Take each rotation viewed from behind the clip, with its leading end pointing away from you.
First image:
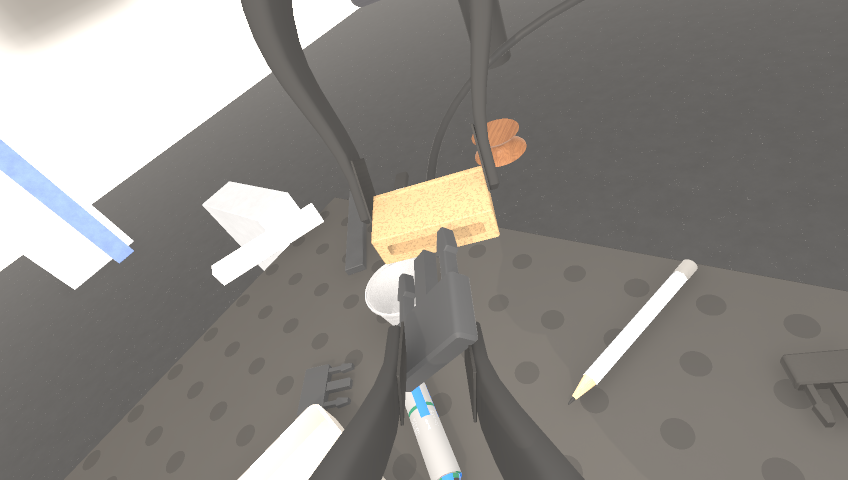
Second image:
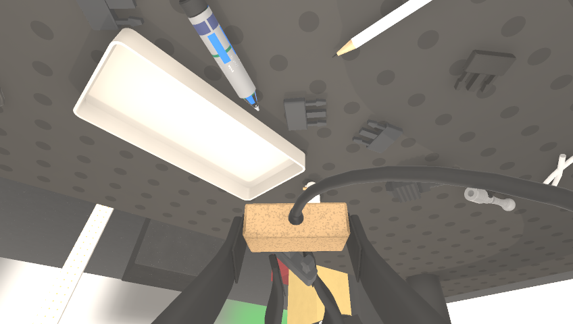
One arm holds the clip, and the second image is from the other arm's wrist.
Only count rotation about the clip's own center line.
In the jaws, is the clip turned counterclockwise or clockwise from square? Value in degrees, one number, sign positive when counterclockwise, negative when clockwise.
-32

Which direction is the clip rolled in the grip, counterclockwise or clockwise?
clockwise

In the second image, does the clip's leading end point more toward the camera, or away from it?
toward
